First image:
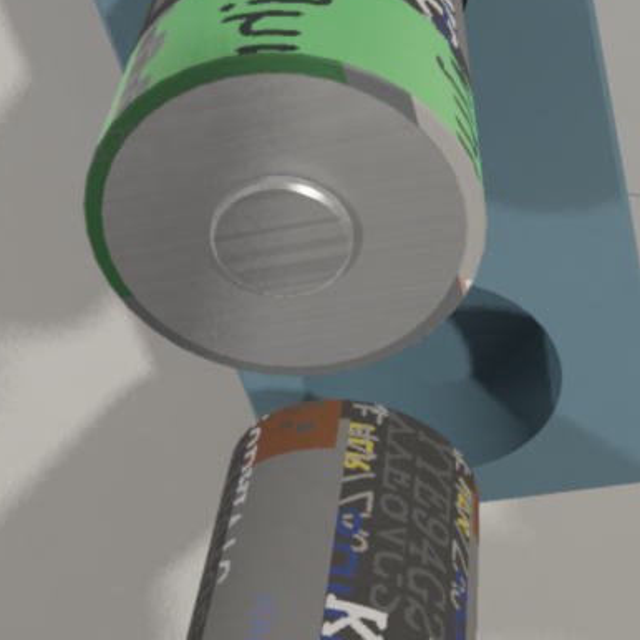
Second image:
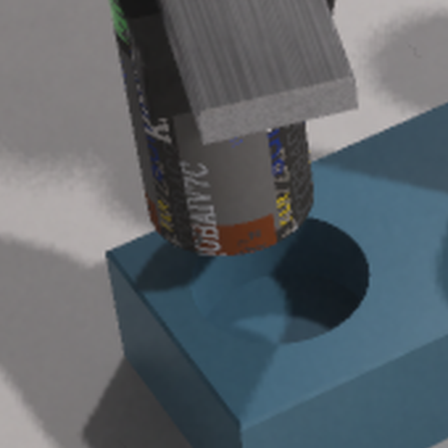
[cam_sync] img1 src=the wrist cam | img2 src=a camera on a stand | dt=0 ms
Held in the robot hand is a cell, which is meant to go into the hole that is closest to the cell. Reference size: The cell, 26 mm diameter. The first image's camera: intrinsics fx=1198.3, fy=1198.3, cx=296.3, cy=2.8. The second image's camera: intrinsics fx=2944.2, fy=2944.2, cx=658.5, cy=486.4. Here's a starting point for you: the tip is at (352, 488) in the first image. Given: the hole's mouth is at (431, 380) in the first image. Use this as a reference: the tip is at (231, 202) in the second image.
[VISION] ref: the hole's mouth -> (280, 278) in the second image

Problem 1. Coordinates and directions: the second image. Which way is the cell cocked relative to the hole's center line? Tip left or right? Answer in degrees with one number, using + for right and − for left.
+1
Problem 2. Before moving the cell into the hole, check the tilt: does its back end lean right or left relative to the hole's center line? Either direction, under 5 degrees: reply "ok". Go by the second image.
ok
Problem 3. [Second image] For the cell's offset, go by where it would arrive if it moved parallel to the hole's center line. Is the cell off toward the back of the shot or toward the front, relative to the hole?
Toward the back
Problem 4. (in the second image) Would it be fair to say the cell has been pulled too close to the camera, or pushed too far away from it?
pushed
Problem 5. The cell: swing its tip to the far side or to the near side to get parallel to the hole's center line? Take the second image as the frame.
far side
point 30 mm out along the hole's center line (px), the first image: (441, 636)
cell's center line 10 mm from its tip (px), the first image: (341, 573)
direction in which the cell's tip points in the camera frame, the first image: [0.15, -0.46, 0.87]
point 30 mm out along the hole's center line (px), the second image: (264, 141)
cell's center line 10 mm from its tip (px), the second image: (223, 153)
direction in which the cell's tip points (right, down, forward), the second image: [0.02, 0.69, 0.73]
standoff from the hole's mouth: 10.7 mm
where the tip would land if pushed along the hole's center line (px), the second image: (238, 249)
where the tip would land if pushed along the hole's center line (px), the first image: (355, 409)
